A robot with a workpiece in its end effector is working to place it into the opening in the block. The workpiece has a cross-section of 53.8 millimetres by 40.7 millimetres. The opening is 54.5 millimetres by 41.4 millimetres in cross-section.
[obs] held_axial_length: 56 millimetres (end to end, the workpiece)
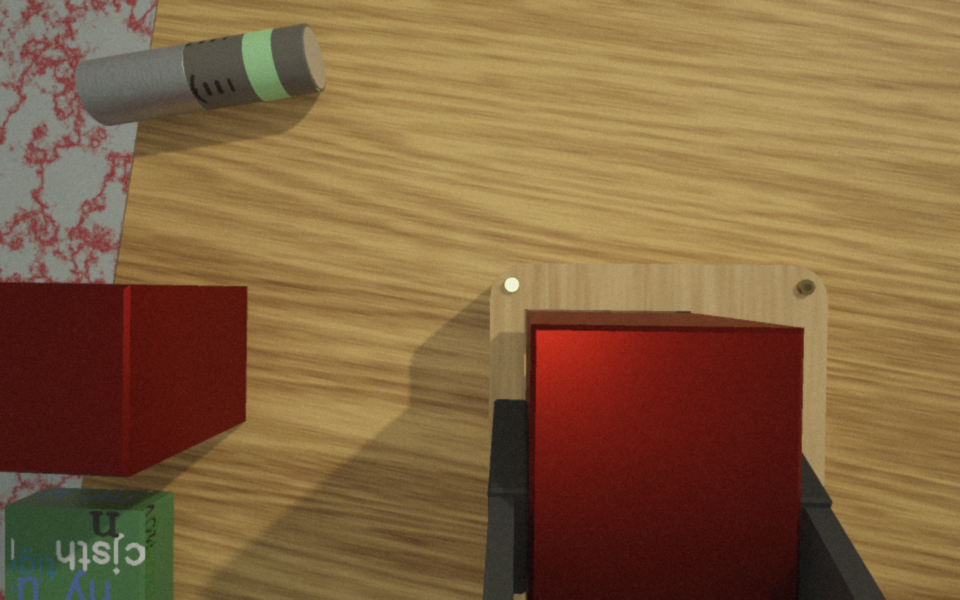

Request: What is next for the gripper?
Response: It's lined up and straight, so push it straight in.
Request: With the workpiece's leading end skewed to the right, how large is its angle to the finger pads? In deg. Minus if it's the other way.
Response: 0
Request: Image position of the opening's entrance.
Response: [605, 417]
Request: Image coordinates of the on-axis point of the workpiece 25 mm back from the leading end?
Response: [627, 449]
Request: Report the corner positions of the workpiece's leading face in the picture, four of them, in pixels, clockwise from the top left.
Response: [530, 314], [692, 316], [688, 530], [527, 525]
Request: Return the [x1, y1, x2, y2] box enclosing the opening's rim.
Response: [522, 309, 690, 528]
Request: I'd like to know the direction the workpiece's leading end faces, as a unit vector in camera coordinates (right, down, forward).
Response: [0.07, -0.02, 1.00]
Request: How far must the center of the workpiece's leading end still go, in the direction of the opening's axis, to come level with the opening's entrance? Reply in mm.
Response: Unclear from nearly end-on: roughly 0 to 12 mm. A look from the side would help.
